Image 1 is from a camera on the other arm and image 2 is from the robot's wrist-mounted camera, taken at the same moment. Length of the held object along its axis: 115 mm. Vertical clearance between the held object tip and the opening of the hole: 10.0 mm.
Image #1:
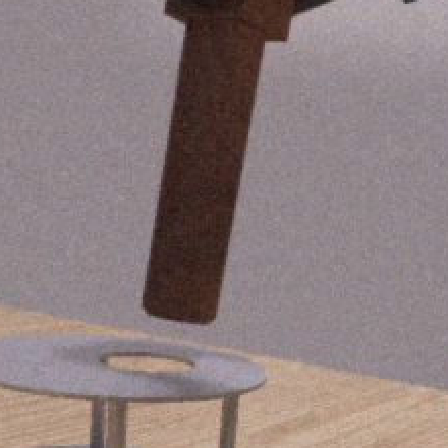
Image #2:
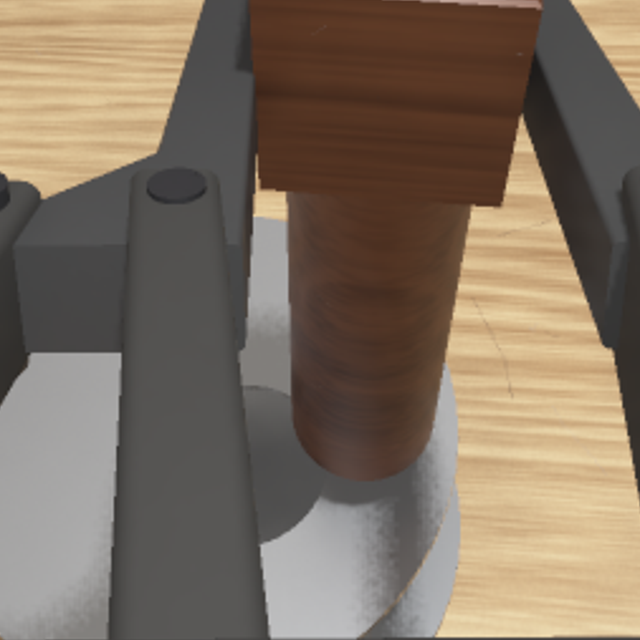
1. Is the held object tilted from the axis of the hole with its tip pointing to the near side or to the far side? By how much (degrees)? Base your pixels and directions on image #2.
Far side, 4°
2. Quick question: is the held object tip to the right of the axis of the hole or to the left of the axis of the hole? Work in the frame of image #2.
Right
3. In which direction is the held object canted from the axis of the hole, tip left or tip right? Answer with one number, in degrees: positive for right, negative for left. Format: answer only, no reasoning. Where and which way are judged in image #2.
-5
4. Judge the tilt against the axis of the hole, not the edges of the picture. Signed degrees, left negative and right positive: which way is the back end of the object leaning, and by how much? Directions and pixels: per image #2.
+5°
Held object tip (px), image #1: [177, 318]
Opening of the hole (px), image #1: [146, 361]
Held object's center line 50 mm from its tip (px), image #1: [206, 147]
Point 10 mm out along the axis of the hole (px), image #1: [148, 326]
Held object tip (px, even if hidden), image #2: [362, 416]
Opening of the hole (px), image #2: [243, 462]
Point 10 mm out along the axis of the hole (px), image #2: [235, 434]
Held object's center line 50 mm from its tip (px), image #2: [374, 255]
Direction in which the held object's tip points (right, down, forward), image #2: [0.00, 0.67, 0.75]
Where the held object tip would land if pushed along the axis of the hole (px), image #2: [366, 444]
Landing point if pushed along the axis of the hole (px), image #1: [175, 351]
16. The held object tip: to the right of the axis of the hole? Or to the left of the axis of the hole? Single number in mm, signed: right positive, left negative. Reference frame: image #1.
8.4
